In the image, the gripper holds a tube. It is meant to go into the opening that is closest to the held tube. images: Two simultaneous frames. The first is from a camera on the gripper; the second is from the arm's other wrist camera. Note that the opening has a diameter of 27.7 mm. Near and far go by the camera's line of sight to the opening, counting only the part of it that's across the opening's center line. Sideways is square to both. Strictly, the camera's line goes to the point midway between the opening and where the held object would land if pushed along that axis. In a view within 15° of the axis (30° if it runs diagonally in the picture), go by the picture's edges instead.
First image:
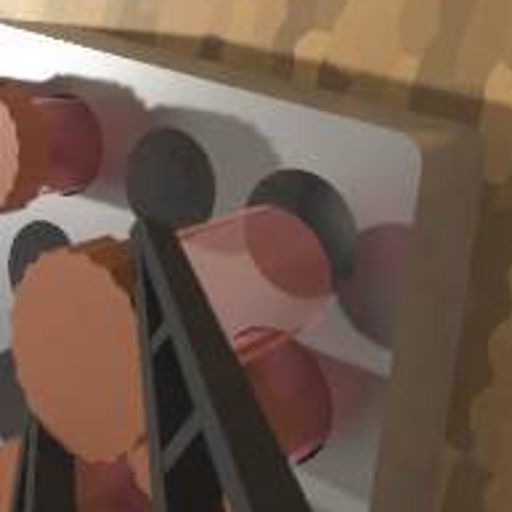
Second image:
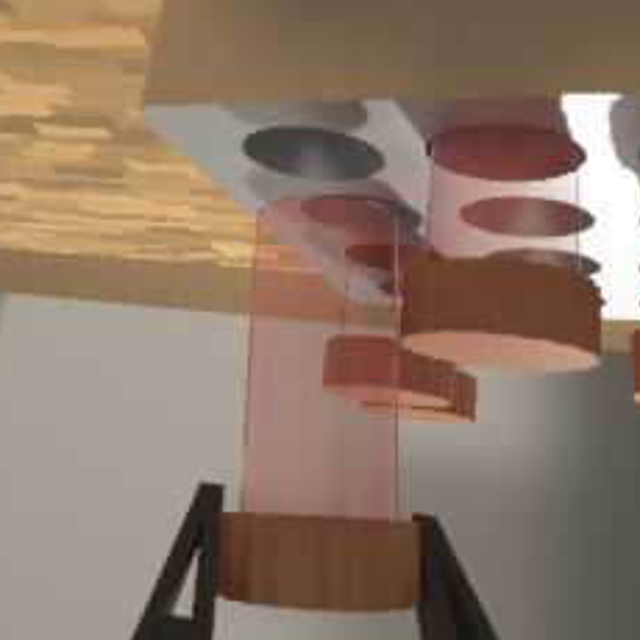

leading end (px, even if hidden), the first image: [277, 267]
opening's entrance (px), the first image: [298, 233]
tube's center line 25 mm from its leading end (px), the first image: [208, 296]
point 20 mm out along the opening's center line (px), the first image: [253, 245]
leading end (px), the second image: [326, 214]
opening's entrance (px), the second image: [312, 155]
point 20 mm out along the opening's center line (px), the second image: [299, 257]
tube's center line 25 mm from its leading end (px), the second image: [322, 355]
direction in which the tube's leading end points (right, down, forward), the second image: [0.05, -0.92, 0.39]
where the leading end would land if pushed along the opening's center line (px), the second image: [333, 150]
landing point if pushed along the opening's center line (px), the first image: [304, 258]

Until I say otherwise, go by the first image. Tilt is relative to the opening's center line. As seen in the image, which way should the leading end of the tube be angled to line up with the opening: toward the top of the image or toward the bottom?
bottom

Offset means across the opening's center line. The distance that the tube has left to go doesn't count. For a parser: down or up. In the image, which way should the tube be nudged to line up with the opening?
up

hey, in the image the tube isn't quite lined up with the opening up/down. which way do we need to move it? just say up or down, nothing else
up

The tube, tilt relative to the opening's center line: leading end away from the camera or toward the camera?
toward

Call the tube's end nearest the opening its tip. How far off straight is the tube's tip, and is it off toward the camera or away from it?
4°, toward the camera
